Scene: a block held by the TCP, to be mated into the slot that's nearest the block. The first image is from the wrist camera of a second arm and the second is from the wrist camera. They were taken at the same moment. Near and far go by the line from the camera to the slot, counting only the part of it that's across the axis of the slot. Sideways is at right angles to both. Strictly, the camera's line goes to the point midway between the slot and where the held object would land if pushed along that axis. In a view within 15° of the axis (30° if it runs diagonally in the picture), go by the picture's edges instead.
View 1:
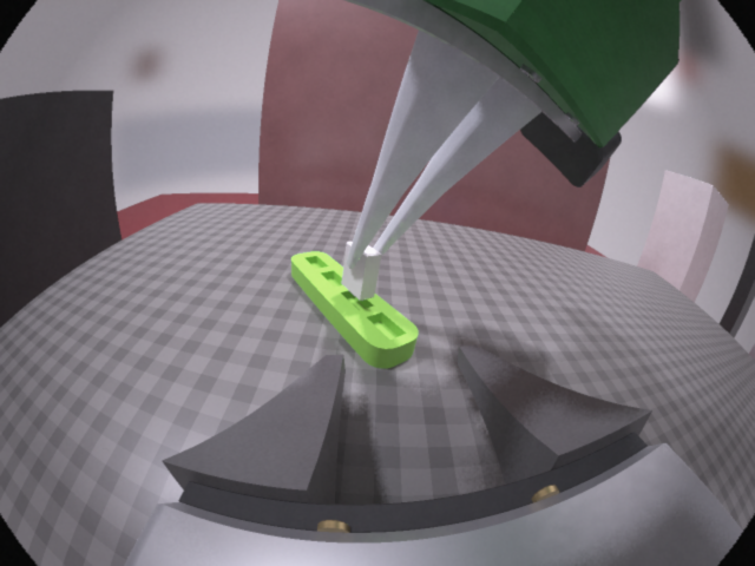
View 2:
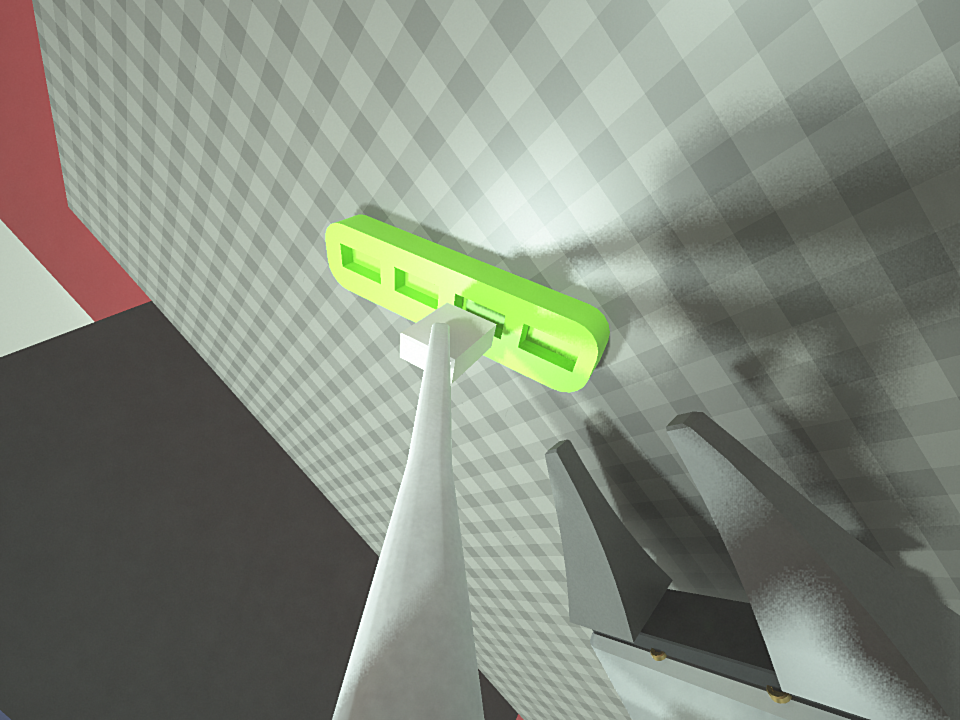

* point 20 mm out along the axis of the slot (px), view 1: x=360, y=264
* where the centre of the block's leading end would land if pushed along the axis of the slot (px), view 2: x=478, y=317
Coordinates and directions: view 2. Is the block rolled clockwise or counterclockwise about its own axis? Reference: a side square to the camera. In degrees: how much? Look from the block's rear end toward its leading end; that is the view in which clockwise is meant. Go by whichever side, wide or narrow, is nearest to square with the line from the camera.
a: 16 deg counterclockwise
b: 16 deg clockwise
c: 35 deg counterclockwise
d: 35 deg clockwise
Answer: c
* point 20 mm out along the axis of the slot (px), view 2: x=443, y=345
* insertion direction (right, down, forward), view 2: [0.50, -0.51, 0.70]
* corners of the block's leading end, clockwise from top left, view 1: x=343, y=285, x=354, y=283, x=371, y=297, x=360, y=300
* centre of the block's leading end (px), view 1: x=357, y=291
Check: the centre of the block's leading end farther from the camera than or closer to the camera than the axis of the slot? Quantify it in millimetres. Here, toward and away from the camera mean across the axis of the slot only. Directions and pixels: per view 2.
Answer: 0 mm
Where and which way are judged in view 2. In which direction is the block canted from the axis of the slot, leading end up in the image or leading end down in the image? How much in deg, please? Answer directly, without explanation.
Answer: down, 2 deg
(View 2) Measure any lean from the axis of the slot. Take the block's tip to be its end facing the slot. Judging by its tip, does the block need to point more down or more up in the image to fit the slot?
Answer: up
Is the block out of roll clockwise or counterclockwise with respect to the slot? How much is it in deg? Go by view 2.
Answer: 0 deg
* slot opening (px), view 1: x=356, y=298
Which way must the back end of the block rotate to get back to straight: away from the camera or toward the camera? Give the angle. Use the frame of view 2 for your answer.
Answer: Away from the camera, 3°
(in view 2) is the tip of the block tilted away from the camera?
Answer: yes
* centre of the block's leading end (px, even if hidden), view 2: x=470, y=323
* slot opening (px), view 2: x=477, y=316
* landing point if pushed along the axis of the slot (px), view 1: x=356, y=299
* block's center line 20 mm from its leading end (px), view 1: x=362, y=255
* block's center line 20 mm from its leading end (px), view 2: x=434, y=352
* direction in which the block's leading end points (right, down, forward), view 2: [0.49, -0.47, 0.73]
